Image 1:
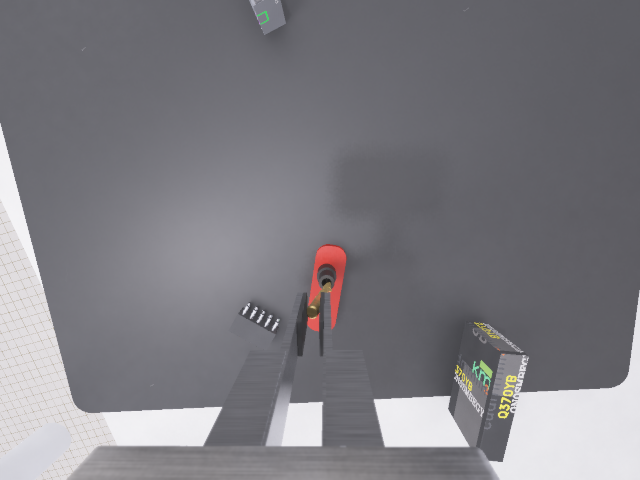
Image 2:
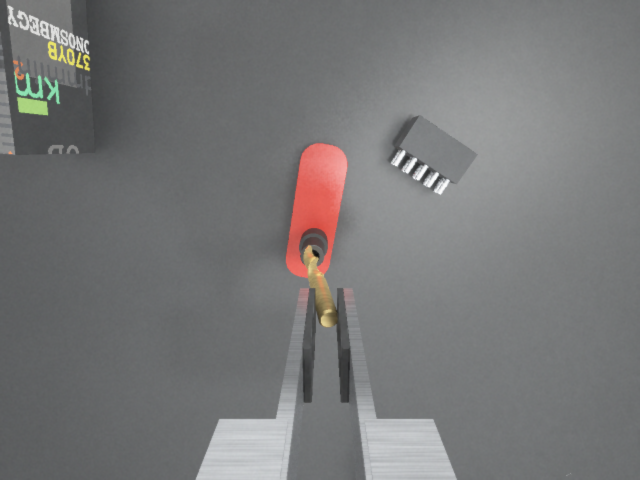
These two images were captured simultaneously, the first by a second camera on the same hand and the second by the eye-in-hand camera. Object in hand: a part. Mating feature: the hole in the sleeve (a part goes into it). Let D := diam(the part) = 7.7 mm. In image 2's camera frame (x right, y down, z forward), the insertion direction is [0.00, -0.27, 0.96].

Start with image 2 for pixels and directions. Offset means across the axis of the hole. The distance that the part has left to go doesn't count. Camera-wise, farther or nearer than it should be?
Nearer
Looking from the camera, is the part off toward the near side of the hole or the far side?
Near side
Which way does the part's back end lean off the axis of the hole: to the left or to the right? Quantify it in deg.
Right, 10 deg
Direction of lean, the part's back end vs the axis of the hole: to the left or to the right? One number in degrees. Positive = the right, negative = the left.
10
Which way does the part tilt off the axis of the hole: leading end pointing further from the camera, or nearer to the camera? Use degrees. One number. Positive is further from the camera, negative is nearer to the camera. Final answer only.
-4
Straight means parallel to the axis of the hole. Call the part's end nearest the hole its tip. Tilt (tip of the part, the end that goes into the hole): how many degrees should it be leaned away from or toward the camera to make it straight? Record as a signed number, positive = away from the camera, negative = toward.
4°
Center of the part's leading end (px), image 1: [329, 286]
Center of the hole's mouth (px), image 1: [326, 283]
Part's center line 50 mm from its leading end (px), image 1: [317, 304]
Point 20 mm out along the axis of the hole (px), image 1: [326, 291]
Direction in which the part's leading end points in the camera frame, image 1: [0.19, -0.09, 0.98]
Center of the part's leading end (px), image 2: [308, 251]
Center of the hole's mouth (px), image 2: [312, 256]
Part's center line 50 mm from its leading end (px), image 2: [322, 297]
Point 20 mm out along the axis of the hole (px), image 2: [310, 269]
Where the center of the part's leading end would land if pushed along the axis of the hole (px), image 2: [308, 251]
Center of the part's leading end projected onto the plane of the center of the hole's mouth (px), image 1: [329, 286]
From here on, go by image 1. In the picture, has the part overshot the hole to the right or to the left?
It has overshot to the right.
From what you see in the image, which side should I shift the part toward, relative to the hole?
The left
